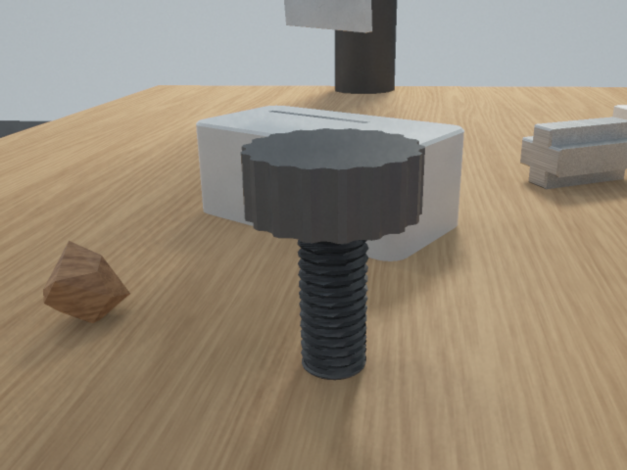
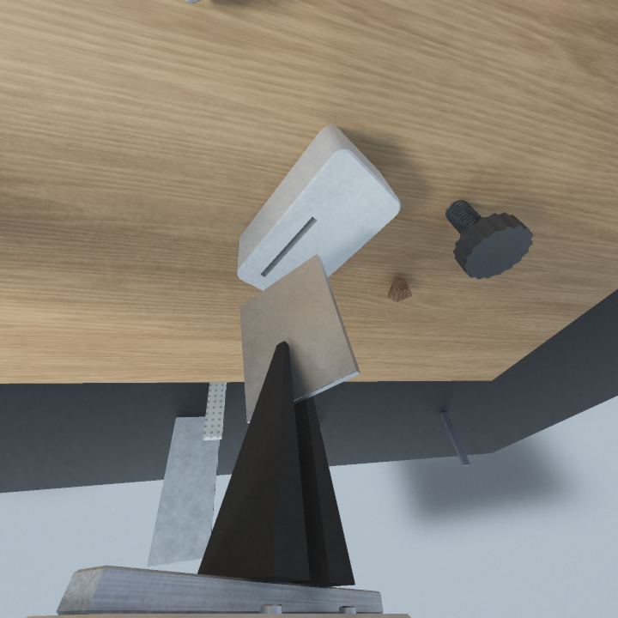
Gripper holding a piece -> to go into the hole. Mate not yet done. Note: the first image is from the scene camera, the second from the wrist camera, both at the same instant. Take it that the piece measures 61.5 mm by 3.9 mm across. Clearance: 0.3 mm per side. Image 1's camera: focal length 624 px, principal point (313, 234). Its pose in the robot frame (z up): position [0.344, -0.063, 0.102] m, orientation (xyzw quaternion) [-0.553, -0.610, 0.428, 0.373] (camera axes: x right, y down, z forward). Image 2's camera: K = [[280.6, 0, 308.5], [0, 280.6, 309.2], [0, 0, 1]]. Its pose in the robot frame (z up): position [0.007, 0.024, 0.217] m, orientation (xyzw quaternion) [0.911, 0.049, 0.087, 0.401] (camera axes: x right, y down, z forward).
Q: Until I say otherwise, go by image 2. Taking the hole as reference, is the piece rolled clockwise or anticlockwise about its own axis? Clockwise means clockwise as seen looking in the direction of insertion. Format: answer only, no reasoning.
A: clockwise
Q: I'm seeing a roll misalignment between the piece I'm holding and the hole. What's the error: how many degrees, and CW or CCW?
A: 13° CW
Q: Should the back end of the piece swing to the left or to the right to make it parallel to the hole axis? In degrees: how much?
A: left, 5 degrees
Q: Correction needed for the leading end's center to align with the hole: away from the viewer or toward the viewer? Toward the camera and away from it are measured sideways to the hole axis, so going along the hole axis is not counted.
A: away
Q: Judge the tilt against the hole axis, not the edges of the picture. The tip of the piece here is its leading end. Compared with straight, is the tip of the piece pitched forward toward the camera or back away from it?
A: The tip is pitched forward toward the camera.
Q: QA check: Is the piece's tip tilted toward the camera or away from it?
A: The tip is tilted 3° toward the camera.
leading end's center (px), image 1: (326, 28)
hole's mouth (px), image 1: (316, 116)
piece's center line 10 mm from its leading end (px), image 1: (324, 6)
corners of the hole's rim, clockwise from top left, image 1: (267, 111), (273, 110), (370, 122), (365, 123)
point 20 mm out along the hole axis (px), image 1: (315, 75)
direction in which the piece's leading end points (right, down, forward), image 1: [0.07, 0.90, 0.43]
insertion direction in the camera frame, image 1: [0.02, 0.93, 0.36]
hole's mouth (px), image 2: (286, 249)
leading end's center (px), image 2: (277, 283)
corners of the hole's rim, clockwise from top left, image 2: (312, 216), (317, 220), (264, 277), (260, 274)
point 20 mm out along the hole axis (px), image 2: (288, 266)
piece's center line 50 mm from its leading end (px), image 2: (291, 353)
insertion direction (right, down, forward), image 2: [-0.12, -0.74, 0.66]
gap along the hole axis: 41.9 mm
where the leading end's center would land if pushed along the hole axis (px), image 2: (275, 243)
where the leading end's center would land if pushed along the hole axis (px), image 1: (327, 113)
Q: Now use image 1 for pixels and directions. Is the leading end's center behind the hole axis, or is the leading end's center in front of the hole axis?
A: behind
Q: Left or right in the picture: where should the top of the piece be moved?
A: Right
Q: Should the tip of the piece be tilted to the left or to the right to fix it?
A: The tip should be tilted to the left.
